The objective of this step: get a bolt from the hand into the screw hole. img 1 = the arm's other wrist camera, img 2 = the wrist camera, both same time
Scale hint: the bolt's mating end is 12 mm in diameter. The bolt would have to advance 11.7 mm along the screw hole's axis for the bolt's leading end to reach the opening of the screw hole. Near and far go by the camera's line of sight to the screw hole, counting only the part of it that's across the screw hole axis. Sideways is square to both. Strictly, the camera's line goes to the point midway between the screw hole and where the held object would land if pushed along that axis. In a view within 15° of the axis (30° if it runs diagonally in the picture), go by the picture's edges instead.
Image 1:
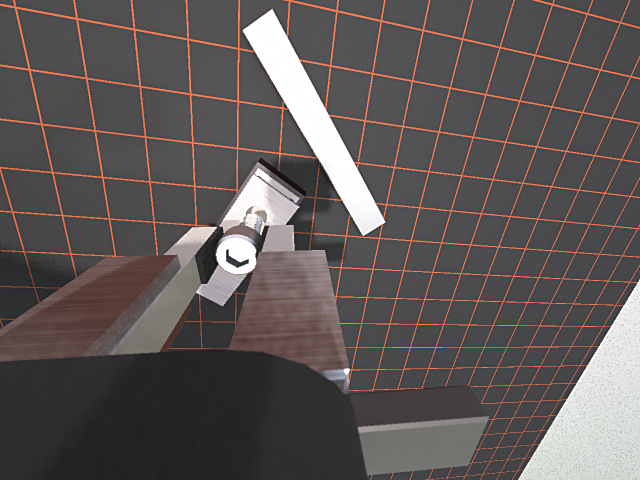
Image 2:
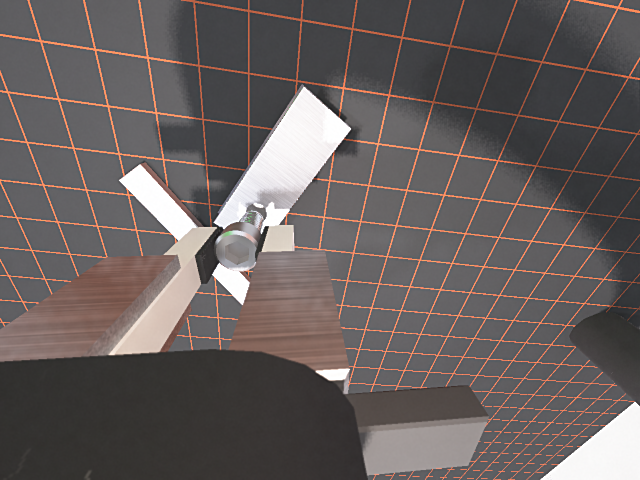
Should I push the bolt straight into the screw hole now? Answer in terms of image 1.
Yes. It's lined up and straight, so slide it straight in.
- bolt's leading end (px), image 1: (253, 223)
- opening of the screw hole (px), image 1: (256, 215)
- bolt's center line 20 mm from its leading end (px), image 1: (246, 238)
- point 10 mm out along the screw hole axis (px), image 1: (253, 221)
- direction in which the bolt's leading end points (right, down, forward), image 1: [-0.08, -0.41, 0.91]
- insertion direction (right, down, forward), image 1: [-0.08, -0.42, 0.91]
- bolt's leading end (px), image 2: (253, 220)
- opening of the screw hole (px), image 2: (256, 213)
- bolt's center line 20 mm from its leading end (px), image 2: (245, 234)
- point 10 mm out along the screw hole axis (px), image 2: (253, 219)
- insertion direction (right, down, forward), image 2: [-0.08, -0.40, 0.91]
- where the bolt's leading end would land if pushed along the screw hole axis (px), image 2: (256, 213)
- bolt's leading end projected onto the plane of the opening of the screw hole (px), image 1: (256, 216)
